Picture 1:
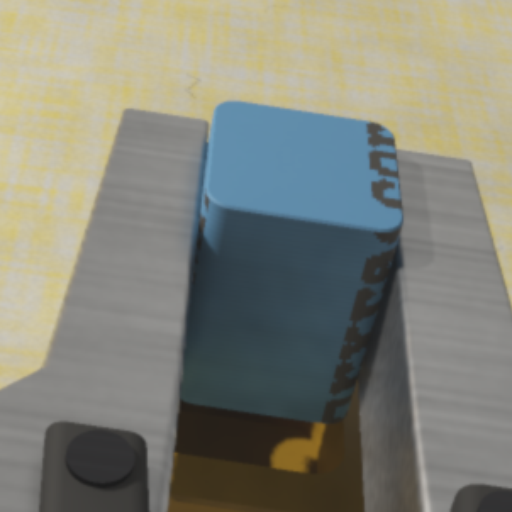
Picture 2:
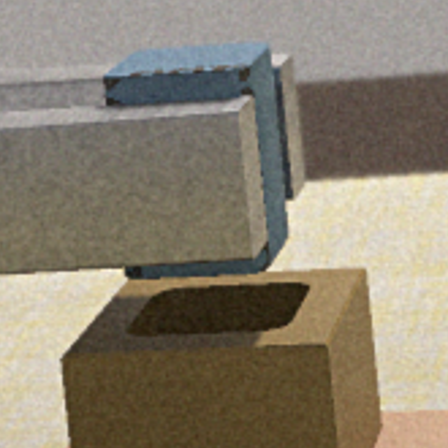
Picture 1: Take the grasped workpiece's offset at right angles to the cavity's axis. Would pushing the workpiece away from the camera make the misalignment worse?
No
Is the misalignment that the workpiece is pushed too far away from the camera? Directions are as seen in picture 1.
No
